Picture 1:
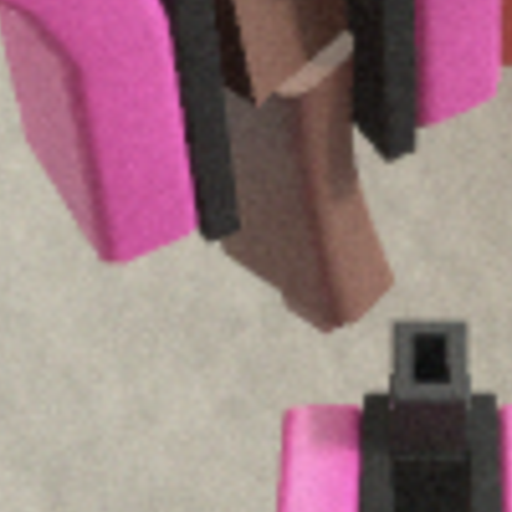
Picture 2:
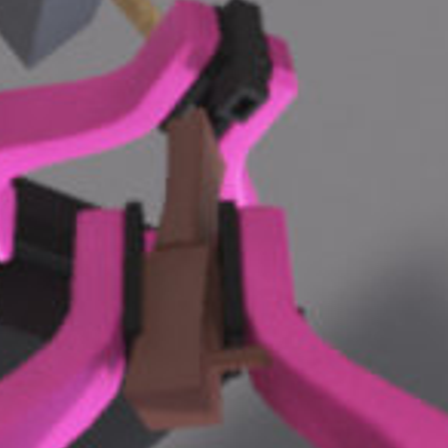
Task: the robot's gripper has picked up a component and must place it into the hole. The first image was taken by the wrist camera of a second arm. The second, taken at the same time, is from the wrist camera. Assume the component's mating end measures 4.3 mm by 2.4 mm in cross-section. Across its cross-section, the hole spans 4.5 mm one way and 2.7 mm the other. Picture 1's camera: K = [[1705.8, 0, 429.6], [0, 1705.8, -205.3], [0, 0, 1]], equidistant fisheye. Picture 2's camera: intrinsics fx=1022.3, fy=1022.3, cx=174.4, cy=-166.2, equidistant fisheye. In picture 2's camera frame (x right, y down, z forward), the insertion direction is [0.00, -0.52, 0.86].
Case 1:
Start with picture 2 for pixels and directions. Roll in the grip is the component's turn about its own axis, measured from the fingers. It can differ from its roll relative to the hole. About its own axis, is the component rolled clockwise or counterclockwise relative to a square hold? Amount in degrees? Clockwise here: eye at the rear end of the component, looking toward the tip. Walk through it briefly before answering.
Across its tip, its midline runs from (191, 119) to (206, 116)
Square in the fingers, that would run from (191, 117) to (207, 118)
So it's rolled about 17° counterclockwise
So: Counterclockwise, 17 degrees
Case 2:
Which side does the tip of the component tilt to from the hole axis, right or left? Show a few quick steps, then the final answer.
Tip at (199, 117)
50 mm back along its center line: (174, 401)
If it were straight, that would be at (207, 409)
The difference has a component of 31.7 px left
At about 8.34 px/mm, that's 31.7 / 8.34 = 3.8 mm
Its rear end leans asin(3.8 / 50) = 4° that way, so its tip points right
So: Right
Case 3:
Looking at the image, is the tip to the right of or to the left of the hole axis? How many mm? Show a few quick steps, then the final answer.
Tip at (199, 117), hole at (242, 107)
Gap along the axis ≈ 6.0 mm
Pushed straight in, it lands at (198, 89)
Its miss has a component of 42.9 px left
Scale that way ≈ 6.28 px/mm
Offset = 42.9 / 6.28 = 6.8 mm
So: Left, 6.8 mm
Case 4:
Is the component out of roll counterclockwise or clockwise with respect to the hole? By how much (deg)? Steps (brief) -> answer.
Across its tip, its midline runs from (191, 119) to (206, 116)
Matched to the hole, that would run from (192, 114) to (206, 120)
So it's rolled about 50° counterclockwise
So: Counterclockwise, 50 degrees
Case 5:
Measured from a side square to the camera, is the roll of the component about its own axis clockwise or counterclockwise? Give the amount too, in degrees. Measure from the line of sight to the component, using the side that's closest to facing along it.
Unclear from this view: probably between 5 degrees counterclockwise and 45 degrees counterclockwise. A closer look or another angle would help.
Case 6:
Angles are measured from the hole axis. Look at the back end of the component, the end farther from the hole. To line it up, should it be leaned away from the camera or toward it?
Away
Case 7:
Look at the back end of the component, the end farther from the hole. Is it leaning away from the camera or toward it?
Toward it
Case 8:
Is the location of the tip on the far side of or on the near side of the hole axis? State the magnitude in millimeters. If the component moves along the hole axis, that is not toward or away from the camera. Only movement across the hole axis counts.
Near side, 4.5 mm
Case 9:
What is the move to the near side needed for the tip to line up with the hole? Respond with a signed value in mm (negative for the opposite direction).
-4.5
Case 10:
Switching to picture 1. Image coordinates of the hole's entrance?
(430, 357)
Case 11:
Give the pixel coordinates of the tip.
(318, 312)
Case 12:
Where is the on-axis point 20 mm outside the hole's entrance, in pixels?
(430, 188)
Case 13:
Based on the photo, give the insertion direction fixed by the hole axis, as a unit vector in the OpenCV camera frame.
[0.00, 0.81, 0.59]
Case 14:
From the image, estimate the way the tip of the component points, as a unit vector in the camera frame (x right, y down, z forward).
[0.09, 0.80, 0.59]
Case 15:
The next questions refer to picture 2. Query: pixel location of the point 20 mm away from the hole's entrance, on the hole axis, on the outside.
(249, 204)
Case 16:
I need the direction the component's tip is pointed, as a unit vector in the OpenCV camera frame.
[0.08, -0.48, 0.87]
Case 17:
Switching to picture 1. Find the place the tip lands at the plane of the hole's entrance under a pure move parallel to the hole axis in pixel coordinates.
(321, 359)
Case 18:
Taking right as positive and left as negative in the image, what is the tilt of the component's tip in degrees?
5°
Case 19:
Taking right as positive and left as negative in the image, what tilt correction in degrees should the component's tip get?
-5°
